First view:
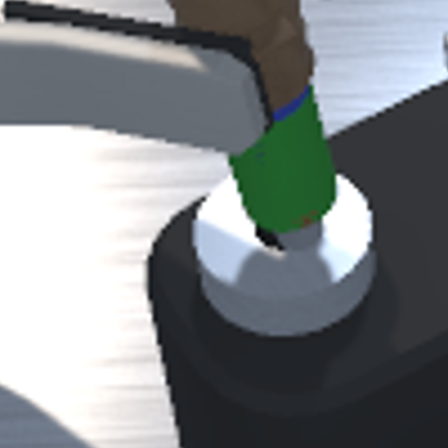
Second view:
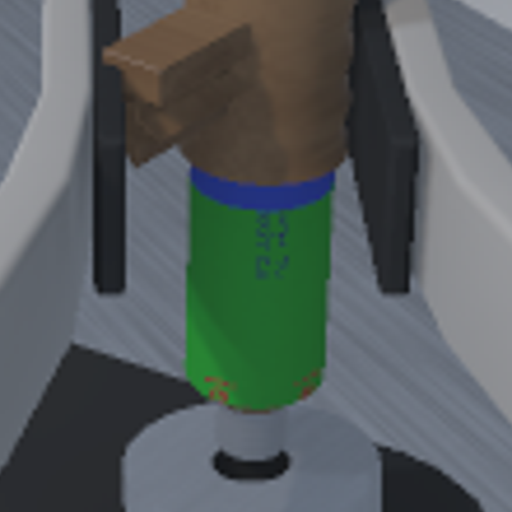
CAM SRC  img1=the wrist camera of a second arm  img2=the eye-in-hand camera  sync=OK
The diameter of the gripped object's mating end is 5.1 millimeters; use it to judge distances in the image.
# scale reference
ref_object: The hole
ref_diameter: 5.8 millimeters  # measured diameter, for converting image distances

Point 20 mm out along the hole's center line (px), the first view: (264, 94)
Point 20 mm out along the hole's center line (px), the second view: (245, 205)

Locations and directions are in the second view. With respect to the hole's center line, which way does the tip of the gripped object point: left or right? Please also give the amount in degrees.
3° left

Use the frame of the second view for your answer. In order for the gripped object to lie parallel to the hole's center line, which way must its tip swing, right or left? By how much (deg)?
3° right
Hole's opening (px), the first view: (282, 228)
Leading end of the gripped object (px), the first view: (301, 232)

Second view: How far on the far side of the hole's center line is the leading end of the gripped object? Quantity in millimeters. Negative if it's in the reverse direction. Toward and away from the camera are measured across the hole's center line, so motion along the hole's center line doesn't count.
2.2
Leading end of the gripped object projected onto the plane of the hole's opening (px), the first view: (301, 234)
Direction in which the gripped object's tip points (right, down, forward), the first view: [0.13, 0.52, 0.85]
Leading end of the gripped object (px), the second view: (251, 441)
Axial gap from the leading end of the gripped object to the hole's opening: 0.4 mm
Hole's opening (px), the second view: (251, 461)
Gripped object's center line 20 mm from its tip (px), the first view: (263, 100)

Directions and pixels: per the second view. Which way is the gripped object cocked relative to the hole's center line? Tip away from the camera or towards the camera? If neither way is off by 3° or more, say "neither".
Away
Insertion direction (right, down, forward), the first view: [0.02, 0.53, 0.85]
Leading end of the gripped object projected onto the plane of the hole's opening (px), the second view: (251, 446)
